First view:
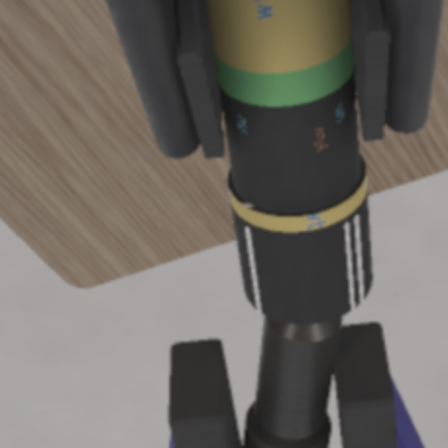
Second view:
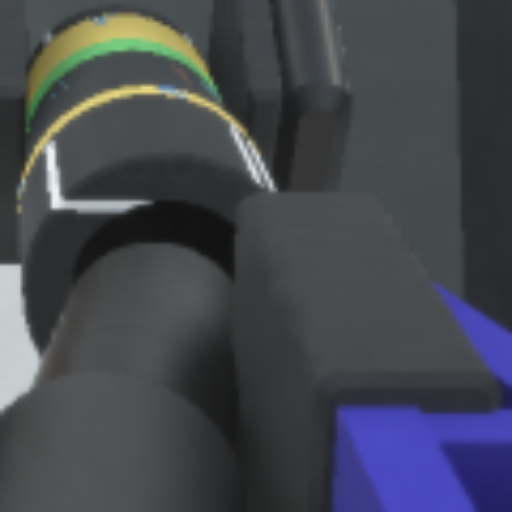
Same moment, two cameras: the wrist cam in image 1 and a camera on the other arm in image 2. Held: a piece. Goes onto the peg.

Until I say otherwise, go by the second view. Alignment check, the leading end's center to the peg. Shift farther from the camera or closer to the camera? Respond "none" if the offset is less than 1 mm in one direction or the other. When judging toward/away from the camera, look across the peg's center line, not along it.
none
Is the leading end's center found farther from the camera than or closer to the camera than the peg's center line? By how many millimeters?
0.1 mm closer
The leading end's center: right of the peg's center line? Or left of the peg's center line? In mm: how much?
0.1 mm left
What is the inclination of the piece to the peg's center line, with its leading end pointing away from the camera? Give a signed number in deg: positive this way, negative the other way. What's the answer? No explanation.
-4
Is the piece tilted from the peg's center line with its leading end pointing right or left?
Right
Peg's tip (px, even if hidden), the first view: (305, 301)
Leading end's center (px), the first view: (307, 280)
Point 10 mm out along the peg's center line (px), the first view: (313, 240)
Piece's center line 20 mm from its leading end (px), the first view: (293, 146)
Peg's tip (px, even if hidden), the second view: (160, 318)
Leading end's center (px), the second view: (166, 293)
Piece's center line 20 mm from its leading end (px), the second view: (139, 192)
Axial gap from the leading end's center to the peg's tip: 3.6 mm
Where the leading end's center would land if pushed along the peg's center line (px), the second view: (159, 315)
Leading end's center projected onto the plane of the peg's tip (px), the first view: (304, 302)
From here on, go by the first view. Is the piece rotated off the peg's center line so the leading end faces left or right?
Right
